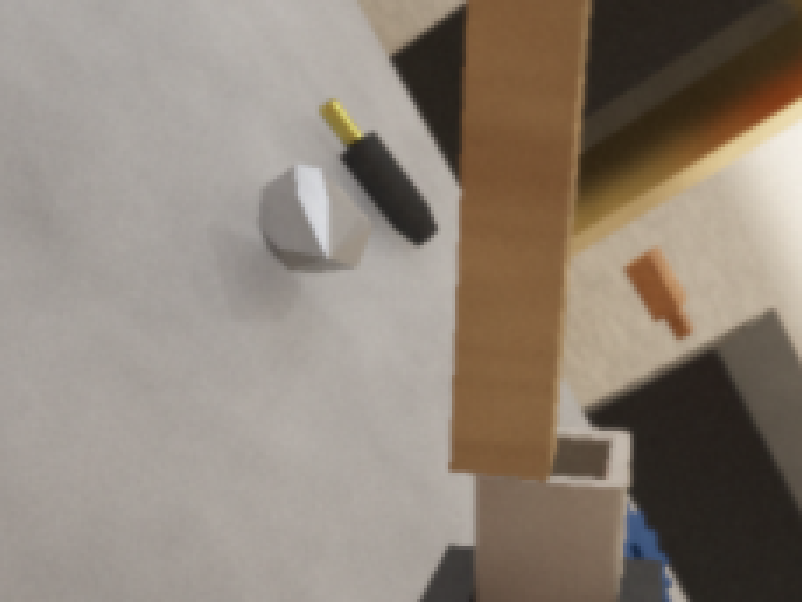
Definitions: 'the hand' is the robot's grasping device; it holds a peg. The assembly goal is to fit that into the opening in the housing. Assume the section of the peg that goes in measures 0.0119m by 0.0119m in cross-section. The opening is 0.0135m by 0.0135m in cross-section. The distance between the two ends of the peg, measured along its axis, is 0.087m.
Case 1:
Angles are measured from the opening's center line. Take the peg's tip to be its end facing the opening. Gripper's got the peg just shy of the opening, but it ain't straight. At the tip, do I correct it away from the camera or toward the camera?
Away
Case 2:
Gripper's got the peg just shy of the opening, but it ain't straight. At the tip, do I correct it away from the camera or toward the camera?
Away
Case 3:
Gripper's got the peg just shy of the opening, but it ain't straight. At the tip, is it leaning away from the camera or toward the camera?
Toward
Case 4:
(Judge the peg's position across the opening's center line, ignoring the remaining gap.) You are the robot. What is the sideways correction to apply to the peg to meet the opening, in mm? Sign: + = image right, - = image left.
+6.6 mm
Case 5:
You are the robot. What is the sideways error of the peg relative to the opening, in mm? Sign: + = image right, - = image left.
-6.6 mm
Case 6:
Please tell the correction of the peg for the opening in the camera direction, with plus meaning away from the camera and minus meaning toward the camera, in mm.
+5.0 mm
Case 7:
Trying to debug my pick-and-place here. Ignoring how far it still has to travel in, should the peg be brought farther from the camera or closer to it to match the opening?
Farther
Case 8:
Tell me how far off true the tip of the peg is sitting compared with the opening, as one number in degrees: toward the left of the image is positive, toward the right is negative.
2°
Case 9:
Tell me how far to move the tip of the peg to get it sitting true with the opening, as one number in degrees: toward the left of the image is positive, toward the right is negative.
-2°
